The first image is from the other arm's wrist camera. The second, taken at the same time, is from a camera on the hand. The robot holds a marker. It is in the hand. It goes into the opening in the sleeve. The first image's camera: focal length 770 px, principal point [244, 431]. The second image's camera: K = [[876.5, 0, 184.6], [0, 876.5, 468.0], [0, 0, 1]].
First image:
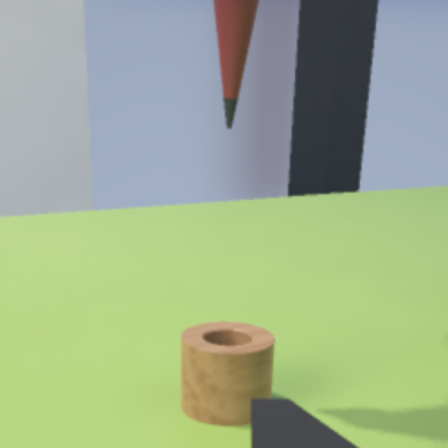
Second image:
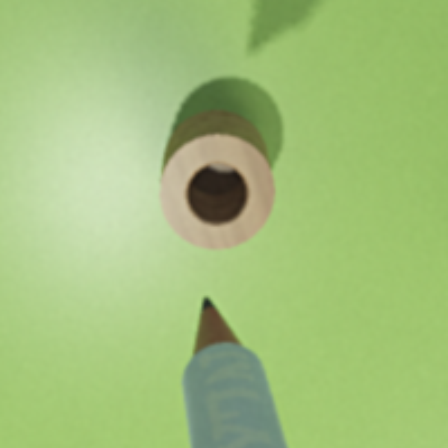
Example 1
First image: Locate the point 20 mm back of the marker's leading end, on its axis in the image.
[233, 54]
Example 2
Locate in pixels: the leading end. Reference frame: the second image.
[206, 299]
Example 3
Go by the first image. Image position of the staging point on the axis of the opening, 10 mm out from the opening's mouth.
[228, 307]
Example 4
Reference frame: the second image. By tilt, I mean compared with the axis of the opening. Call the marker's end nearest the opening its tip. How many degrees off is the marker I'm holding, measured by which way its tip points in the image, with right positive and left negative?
-5°
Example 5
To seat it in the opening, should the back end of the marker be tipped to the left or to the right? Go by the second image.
left
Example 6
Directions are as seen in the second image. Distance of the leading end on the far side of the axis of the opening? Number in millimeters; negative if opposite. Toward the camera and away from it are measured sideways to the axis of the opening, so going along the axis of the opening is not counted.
0.6
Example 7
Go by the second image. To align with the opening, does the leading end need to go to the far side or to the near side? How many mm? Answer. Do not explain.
0.6 mm to the near side
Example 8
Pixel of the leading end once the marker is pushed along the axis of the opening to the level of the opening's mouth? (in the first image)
[223, 333]
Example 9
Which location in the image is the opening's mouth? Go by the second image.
[217, 194]
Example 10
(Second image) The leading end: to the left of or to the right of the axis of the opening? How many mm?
3.5 mm left
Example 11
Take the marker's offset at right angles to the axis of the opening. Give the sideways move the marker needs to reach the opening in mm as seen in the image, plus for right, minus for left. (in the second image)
+3.5 mm
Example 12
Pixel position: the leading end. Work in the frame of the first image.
[229, 128]
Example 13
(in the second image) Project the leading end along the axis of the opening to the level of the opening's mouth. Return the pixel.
[204, 197]
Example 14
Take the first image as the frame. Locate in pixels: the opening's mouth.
[227, 336]
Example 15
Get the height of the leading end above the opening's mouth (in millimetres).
64.8
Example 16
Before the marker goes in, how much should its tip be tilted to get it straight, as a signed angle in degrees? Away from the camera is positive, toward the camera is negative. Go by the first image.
-5°
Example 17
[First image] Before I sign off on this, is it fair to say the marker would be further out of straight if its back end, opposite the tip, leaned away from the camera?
No
